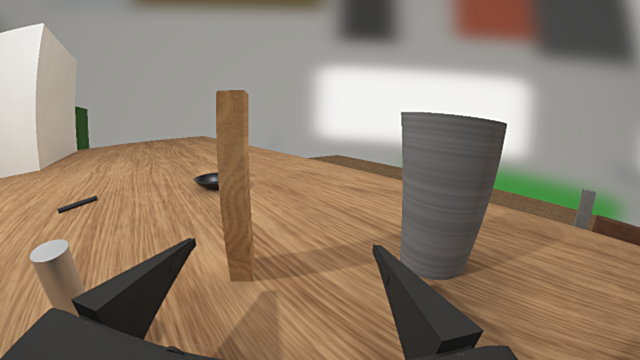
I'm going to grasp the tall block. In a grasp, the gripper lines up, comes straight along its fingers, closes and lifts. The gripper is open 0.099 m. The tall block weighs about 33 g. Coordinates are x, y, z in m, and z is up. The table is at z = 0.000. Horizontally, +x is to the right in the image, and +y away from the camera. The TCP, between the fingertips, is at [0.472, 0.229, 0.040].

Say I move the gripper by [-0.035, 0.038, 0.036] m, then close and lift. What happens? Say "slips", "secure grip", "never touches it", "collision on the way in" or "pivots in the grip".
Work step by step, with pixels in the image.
Open fingertips: [171, 166] and [311, 167]
Their height above the table: 0.075 m
Way in: clear.
The fingers overlap it by 0.021 m from their tips.
Width at the pads: 0.017 m
Once gripped, the pads press on it head-on.
Weight: about 33 g
Center of mass: [235, 189]
The pads can hold that.
Answer: secure grip

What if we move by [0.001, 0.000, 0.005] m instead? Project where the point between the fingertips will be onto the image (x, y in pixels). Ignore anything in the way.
[281, 239]

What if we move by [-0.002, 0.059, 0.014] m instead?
[289, 190]

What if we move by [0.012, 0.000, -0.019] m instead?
[303, 277]

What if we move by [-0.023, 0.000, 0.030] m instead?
[234, 192]

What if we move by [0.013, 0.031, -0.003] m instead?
[307, 229]
